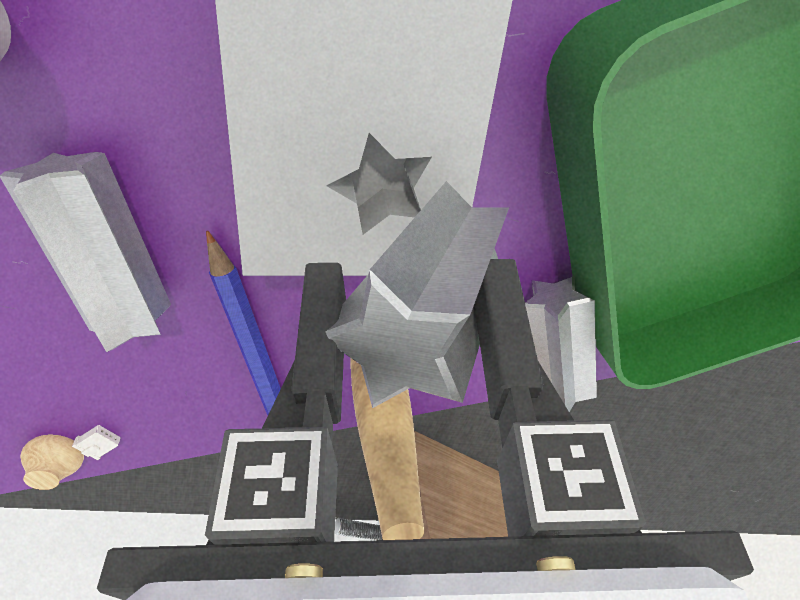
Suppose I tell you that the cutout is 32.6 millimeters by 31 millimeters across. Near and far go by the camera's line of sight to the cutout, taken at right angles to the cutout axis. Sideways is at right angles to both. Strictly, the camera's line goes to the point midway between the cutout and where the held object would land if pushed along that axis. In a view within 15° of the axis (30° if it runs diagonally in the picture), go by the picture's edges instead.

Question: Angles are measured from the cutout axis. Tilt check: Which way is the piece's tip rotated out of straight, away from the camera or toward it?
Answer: The tip is rotated 18° away from the camera.

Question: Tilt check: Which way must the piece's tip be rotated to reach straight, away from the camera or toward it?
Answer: The tip must be rotated 18° toward the camera.

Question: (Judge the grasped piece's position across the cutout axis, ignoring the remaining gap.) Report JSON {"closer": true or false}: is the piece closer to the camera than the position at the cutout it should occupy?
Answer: {"closer": false}

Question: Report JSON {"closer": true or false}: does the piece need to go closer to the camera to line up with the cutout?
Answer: {"closer": true}

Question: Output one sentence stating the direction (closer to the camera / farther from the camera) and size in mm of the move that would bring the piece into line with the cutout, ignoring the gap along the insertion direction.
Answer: Move it 17.1 mm closer to the camera.

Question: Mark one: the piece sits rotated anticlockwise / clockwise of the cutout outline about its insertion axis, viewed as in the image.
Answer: anticlockwise

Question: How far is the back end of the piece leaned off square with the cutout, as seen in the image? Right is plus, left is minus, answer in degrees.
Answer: -20°

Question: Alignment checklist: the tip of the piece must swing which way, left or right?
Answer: left

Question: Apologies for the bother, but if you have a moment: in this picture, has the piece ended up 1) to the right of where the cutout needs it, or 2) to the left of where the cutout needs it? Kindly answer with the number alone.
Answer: 1

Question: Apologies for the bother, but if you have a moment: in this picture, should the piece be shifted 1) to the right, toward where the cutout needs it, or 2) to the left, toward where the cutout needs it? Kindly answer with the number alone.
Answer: 2

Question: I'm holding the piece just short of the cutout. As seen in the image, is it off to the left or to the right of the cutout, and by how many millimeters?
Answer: To the right, 16.1 mm
